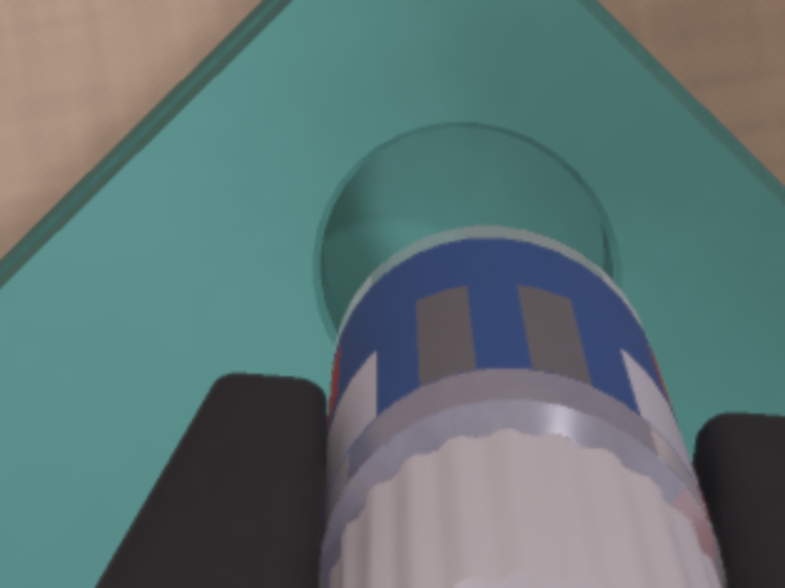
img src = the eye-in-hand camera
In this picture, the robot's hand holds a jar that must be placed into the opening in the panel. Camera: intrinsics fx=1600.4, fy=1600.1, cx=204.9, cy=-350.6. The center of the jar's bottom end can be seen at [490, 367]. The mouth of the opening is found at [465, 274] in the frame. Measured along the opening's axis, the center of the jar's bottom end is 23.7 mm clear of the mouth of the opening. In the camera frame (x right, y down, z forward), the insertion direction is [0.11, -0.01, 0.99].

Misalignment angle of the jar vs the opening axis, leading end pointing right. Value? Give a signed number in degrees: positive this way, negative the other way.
0
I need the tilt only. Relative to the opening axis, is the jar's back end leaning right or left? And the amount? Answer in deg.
0°
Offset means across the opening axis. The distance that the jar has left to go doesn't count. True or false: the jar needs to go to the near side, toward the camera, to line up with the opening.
False
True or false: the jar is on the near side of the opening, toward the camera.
True
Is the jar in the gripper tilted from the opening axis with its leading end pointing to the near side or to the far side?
Near side
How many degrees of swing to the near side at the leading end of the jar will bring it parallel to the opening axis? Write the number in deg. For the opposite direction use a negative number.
-2
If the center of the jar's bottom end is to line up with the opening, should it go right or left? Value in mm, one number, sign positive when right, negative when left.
-0.9
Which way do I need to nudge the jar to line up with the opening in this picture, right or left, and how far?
Left, 0.9 mm
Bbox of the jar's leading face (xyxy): [362, 242, 621, 491]
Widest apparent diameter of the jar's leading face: 263 px
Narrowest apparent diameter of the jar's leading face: 246 px
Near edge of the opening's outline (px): [446, 130]
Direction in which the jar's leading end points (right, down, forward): [0.11, -0.05, 0.99]
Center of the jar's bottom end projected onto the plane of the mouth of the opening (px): [472, 239]
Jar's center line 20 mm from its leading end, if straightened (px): [513, 526]
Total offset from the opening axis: 3.1 mm
